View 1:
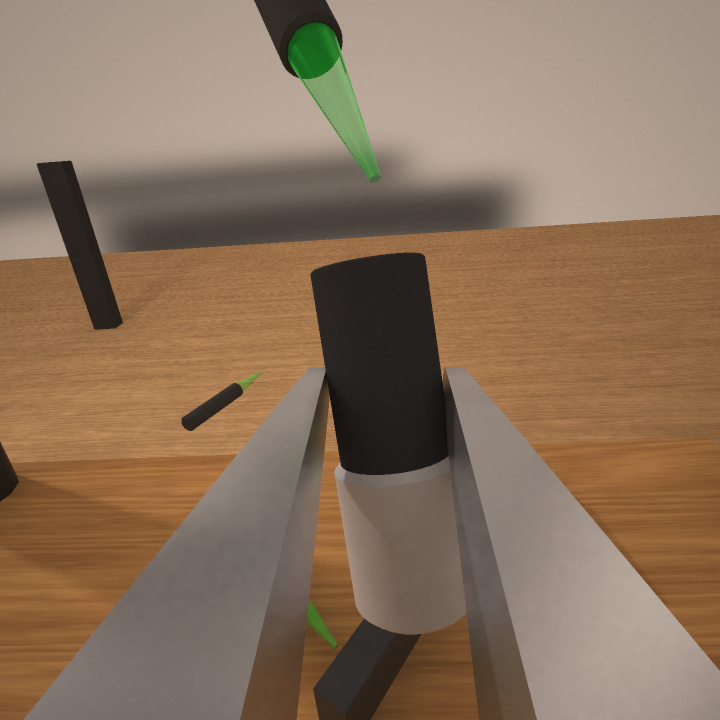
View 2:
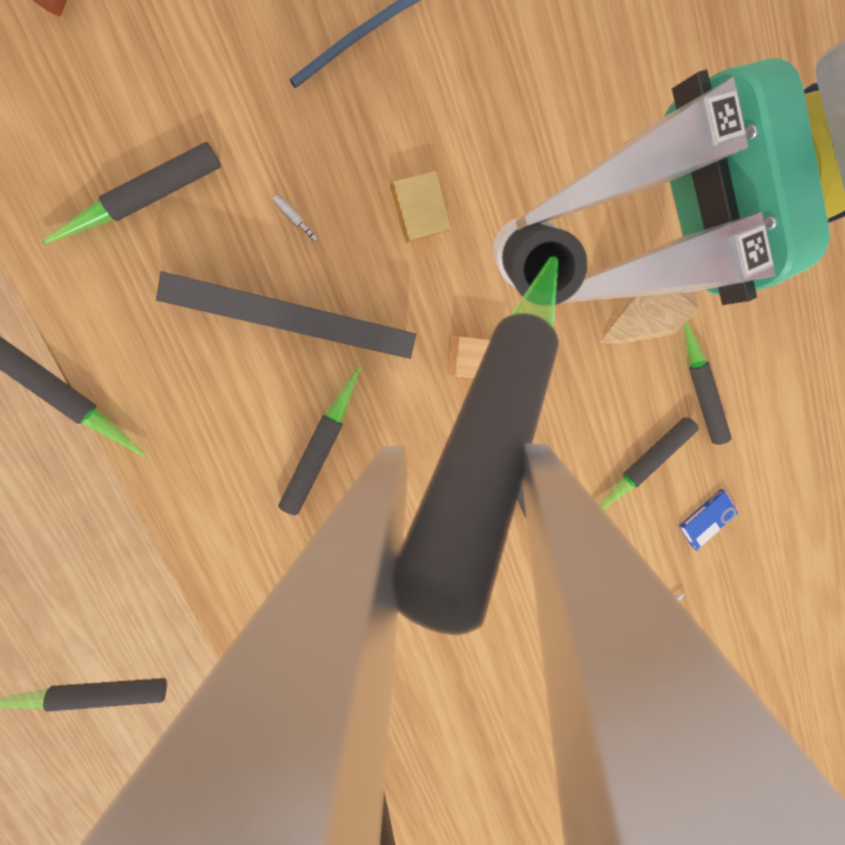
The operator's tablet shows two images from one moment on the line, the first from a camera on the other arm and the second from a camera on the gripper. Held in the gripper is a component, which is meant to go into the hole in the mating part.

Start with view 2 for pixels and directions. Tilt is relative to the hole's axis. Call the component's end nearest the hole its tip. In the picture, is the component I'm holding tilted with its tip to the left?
No

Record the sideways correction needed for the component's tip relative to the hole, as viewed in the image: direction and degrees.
Left, 16°

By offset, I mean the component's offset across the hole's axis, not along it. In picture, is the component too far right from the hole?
No

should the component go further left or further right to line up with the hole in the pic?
further right

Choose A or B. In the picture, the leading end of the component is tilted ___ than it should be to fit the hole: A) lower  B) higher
B

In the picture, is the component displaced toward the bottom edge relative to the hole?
No

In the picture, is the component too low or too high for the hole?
It's too high in the picture.
